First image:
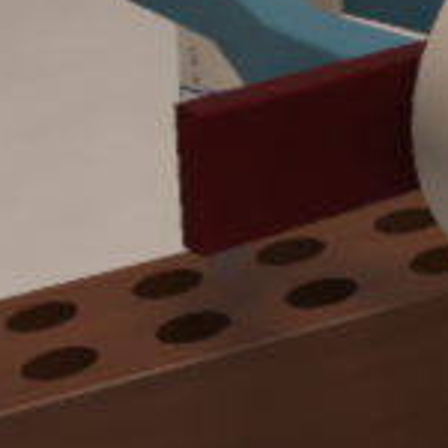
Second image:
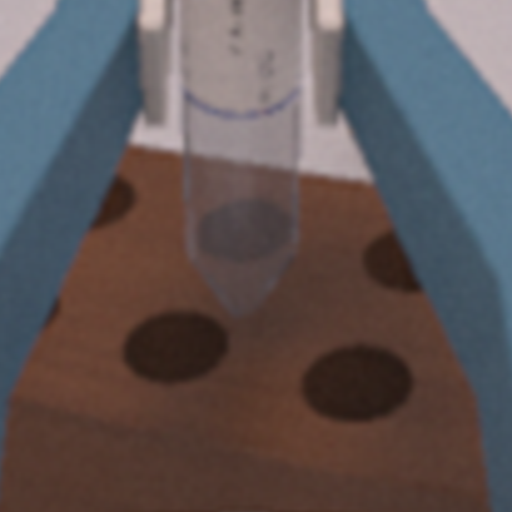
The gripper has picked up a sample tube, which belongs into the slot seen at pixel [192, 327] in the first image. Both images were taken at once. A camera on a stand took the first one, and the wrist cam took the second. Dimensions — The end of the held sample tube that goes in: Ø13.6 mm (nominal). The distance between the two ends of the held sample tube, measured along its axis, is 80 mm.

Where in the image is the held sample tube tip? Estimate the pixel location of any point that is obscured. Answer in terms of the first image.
(227, 280)
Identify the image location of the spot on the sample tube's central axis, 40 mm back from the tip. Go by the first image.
(216, 79)
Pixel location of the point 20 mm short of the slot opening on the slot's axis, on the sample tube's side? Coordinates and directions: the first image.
(171, 228)
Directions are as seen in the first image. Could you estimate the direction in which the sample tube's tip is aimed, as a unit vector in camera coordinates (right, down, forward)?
[-0.01, 0.93, 0.36]
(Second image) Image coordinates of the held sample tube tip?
(242, 307)
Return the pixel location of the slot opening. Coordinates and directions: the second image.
(175, 346)
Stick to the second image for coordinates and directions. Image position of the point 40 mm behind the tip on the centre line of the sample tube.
(241, 73)
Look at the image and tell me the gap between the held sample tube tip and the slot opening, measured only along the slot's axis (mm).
5.9 mm
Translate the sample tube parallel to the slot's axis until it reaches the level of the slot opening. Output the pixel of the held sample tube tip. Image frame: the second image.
(246, 340)
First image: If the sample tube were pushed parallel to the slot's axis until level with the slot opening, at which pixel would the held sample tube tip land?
(233, 308)
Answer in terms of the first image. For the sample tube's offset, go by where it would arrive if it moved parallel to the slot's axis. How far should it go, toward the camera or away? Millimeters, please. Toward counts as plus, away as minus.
+4.8 mm
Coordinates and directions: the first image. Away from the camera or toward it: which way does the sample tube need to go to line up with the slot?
toward
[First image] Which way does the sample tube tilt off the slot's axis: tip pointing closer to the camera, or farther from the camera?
farther
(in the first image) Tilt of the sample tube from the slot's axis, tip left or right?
left
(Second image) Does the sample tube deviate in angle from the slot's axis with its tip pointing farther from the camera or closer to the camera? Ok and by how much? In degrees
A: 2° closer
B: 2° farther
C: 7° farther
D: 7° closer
C
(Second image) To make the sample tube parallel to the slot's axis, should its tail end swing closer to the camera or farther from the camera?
farther
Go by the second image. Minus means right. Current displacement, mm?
-9.3 mm
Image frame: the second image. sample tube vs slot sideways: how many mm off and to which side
9.3 mm, right
